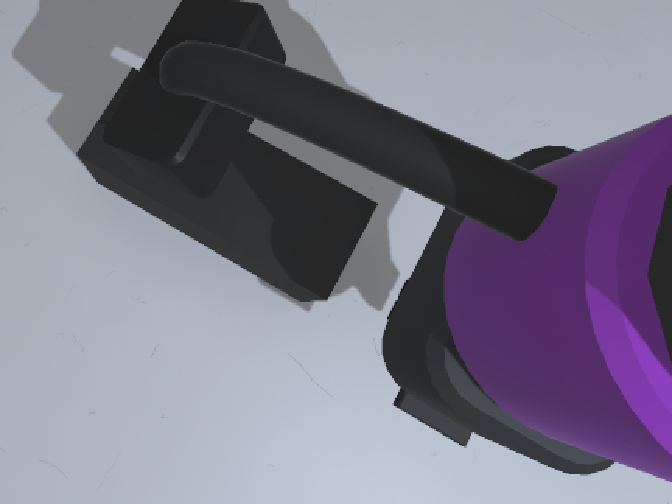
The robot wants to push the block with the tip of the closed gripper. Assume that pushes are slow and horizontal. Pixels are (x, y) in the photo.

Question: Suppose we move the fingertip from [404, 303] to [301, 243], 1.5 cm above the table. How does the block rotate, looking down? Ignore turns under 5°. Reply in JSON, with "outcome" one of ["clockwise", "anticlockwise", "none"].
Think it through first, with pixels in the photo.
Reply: In the photo, it goes mostly left.
The center of mass is at [221, 192]. Projected to the push's height, it's at [220, 197].
The push's line passes through the center of mass.
Pushing left, through the center of mass, slides it with almost no turn.
Answer: {"outcome": "none"}
